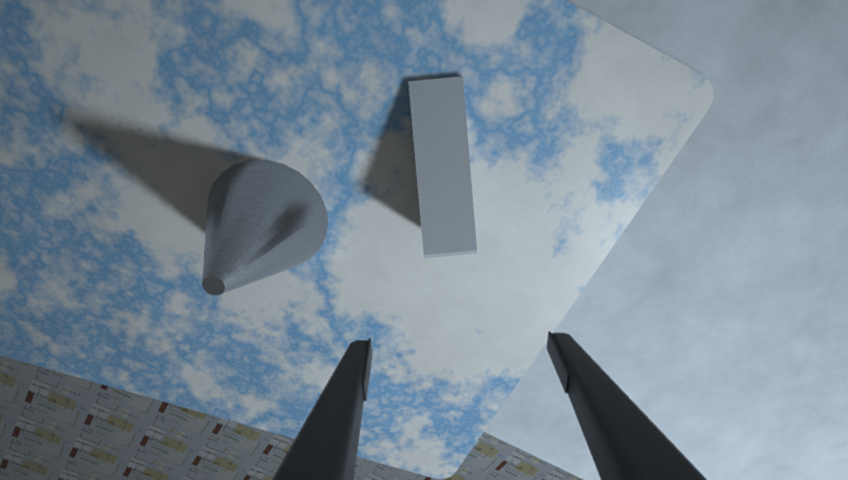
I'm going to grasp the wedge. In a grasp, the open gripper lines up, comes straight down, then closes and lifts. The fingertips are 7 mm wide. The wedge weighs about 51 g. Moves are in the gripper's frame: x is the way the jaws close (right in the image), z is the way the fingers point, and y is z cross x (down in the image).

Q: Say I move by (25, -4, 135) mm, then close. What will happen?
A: A finger hits the wedge on the way in.

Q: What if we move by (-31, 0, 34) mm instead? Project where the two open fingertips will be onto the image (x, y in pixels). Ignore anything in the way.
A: (296, 291) and (439, 286)

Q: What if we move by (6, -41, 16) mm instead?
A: (383, 201) and (563, 195)
